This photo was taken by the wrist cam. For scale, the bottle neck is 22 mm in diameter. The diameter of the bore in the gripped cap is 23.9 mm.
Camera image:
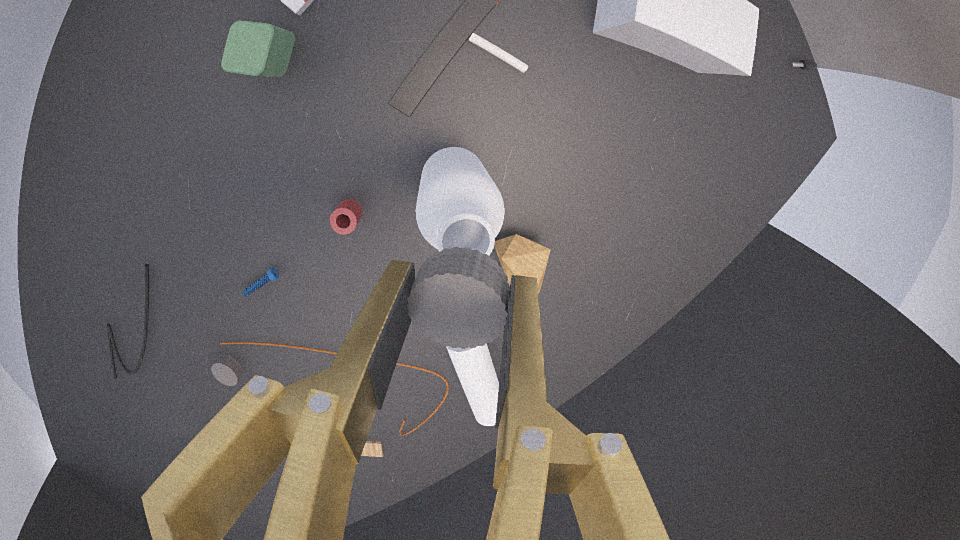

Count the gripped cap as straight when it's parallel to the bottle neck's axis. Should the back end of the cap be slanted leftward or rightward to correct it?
It should be slanted rightward.
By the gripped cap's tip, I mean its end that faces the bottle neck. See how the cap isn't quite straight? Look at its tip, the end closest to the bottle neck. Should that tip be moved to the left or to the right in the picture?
Left
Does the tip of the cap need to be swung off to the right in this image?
No.
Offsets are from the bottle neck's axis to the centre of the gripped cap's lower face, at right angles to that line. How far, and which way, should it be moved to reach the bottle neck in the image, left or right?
3.8 mm right
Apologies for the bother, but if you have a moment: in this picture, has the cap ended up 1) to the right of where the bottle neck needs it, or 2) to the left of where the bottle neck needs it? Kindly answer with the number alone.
2
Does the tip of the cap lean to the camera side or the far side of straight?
It leans to the camera side, by 6.8°.
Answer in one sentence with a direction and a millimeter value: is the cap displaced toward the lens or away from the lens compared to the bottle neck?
It is displaced 3.0 mm away from the lens.
